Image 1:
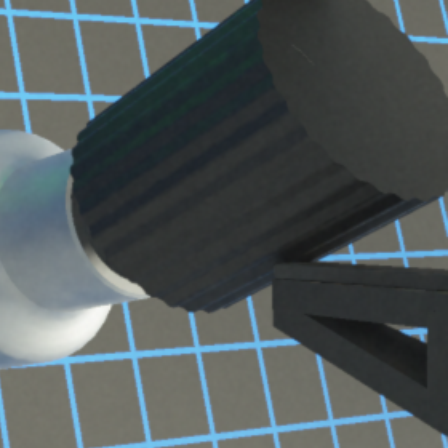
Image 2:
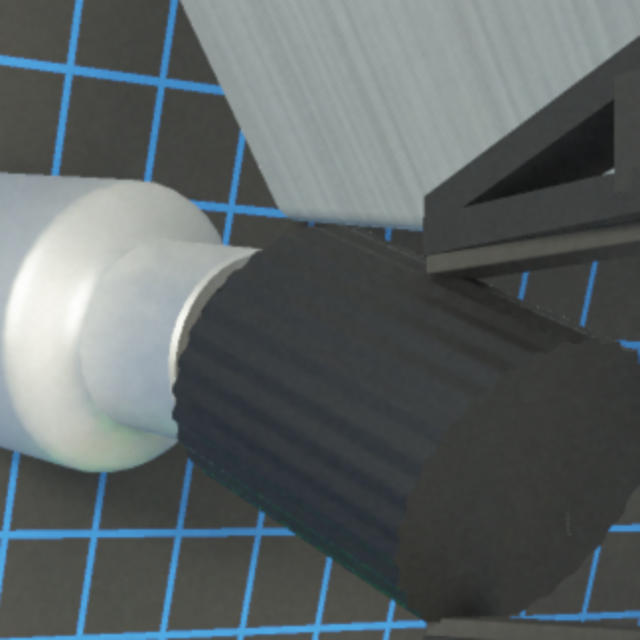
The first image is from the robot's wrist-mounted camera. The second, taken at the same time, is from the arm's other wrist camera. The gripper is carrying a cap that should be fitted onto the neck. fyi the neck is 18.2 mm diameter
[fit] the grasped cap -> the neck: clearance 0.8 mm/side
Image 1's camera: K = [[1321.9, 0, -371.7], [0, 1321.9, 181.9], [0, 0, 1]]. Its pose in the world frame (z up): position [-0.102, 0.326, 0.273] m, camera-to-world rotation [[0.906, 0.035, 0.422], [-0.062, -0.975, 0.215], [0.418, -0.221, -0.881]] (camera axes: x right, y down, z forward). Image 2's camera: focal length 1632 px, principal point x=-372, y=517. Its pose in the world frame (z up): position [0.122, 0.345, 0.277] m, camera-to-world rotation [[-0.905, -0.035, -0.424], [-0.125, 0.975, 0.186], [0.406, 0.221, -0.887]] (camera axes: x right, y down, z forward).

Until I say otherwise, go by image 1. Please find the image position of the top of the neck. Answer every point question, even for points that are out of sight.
x=132, y=215
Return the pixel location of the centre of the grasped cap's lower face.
x=162, y=208
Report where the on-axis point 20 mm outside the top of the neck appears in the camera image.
x=287, y=174
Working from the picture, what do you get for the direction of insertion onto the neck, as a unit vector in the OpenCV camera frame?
[-0.42, 0.22, 0.88]
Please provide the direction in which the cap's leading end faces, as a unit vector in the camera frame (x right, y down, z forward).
[-0.39, 0.46, 0.80]
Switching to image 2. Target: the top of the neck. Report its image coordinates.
x=251, y=352
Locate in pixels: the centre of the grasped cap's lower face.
x=288, y=357
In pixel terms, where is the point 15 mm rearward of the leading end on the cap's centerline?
x=418, y=429
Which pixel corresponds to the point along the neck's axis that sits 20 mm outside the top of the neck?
x=441, y=386
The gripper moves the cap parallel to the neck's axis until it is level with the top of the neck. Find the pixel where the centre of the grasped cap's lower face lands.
x=251, y=351
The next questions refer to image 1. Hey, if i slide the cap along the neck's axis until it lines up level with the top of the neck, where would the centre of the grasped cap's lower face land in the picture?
x=132, y=216
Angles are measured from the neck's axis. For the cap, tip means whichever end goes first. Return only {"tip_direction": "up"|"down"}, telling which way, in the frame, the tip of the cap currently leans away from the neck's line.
{"tip_direction": "down"}
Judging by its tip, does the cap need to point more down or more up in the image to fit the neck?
up
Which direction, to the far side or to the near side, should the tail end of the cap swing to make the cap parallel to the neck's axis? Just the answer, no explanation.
Near side
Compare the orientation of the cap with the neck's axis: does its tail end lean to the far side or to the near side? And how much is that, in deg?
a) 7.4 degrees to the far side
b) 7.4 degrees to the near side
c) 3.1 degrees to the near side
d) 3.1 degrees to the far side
d
